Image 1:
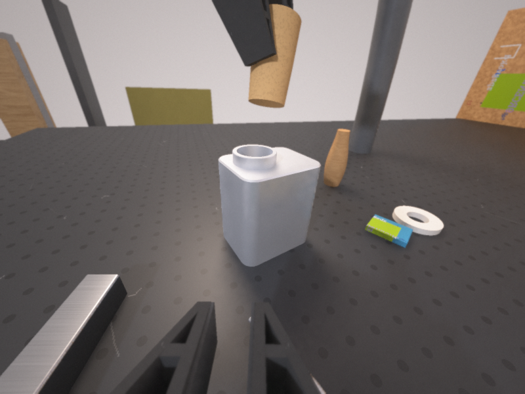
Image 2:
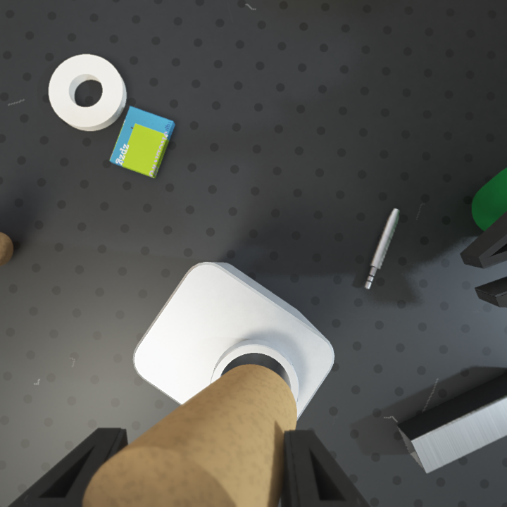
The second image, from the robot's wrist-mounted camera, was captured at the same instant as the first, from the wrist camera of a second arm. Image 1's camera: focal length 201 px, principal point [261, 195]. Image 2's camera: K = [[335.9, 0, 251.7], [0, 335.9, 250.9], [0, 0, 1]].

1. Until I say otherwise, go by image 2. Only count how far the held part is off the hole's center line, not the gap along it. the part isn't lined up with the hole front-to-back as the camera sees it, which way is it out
forward, toward the camera

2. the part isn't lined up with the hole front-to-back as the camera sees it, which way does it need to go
back, away from the camera

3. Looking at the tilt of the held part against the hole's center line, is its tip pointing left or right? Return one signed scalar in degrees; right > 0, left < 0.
16.7

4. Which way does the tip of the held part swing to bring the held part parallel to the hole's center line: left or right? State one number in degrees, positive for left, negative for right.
16.7

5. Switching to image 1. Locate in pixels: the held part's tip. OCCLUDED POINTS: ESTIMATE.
[266, 103]

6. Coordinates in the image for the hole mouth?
[254, 150]

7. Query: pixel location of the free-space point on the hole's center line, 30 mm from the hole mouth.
[255, 106]

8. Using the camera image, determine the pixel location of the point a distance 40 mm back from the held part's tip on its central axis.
[276, 32]

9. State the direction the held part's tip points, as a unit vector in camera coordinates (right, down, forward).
[-0.14, 0.96, 0.24]

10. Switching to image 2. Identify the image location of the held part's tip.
[253, 408]

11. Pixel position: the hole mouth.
[254, 390]

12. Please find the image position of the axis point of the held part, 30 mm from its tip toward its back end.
[207, 477]

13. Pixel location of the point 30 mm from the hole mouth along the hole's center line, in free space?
[255, 431]

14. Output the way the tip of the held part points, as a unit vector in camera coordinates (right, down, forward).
[0.28, 0.02, 0.96]

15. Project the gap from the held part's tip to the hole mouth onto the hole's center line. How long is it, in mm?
32.1 mm

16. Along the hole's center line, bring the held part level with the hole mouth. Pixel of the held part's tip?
[253, 370]

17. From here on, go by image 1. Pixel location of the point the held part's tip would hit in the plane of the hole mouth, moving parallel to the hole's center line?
[264, 152]
